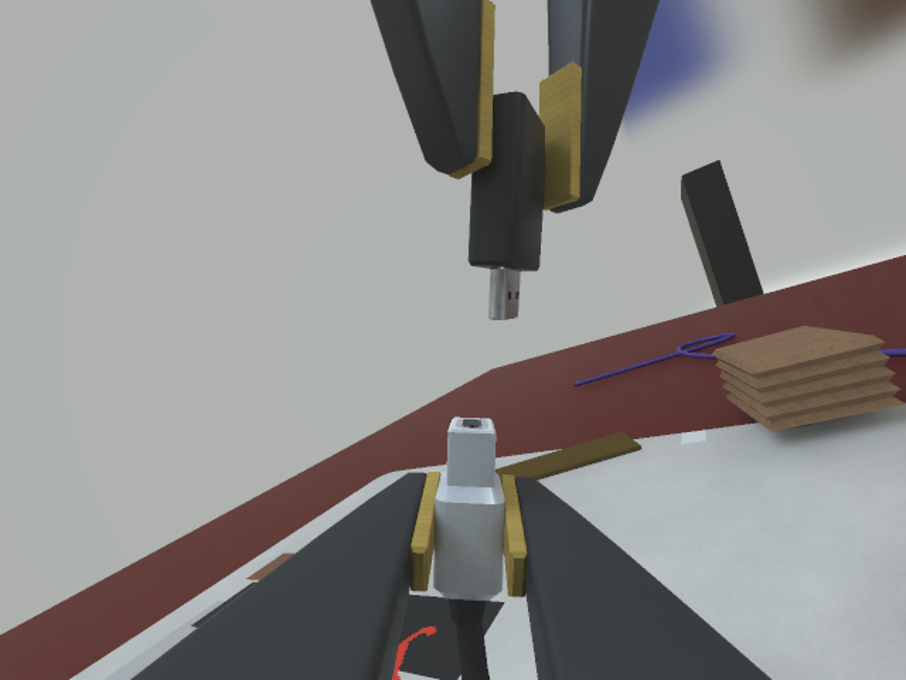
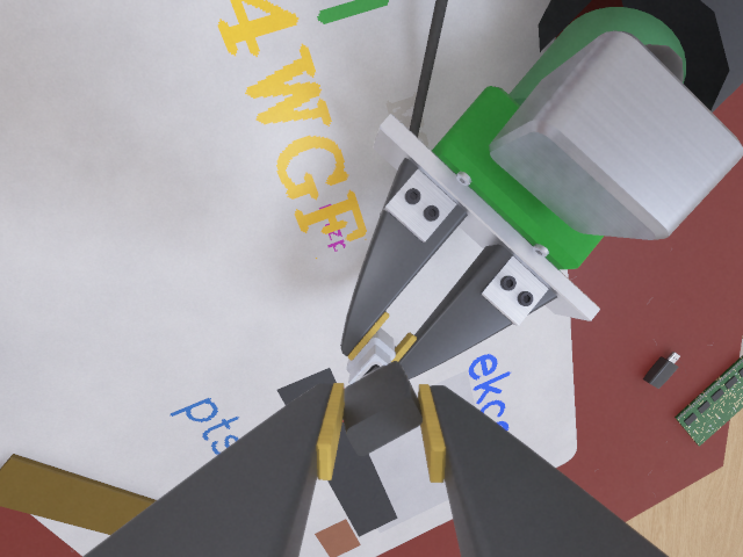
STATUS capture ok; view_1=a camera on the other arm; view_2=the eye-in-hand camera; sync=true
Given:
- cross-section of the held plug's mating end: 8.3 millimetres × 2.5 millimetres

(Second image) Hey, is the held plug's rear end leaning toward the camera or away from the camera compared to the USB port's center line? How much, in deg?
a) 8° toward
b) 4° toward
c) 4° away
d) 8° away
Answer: a

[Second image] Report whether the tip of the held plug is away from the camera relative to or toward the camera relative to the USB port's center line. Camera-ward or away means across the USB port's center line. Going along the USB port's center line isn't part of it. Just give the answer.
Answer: Toward

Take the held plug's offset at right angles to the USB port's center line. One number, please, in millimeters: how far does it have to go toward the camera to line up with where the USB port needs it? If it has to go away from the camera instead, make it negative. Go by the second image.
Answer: -8.3 mm

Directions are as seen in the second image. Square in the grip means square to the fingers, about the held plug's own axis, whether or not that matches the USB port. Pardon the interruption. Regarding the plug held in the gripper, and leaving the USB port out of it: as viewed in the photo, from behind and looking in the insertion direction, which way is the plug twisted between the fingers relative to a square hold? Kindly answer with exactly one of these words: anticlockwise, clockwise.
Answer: anticlockwise

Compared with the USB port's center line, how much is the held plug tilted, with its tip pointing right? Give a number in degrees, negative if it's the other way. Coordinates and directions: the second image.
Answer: -5

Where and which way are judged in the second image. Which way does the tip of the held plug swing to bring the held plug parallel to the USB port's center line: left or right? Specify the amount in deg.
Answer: Right, 5°

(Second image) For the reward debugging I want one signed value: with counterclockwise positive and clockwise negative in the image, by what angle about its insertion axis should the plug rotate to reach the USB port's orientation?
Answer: 21°

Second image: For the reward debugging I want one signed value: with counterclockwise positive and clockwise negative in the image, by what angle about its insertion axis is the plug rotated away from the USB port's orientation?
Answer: -21°
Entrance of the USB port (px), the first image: [472, 423]
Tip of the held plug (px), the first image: [503, 318]
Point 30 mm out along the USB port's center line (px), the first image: [477, 235]
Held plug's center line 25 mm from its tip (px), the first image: [513, 133]
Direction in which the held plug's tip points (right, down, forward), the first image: [-0.04, 0.99, 0.12]
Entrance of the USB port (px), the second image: [369, 375]
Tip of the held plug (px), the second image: [374, 375]
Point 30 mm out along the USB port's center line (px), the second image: [364, 438]
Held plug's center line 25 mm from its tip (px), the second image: [383, 420]
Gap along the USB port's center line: 16.1 mm
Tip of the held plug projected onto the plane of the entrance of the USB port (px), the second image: [375, 350]
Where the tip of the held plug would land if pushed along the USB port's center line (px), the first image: [500, 432]
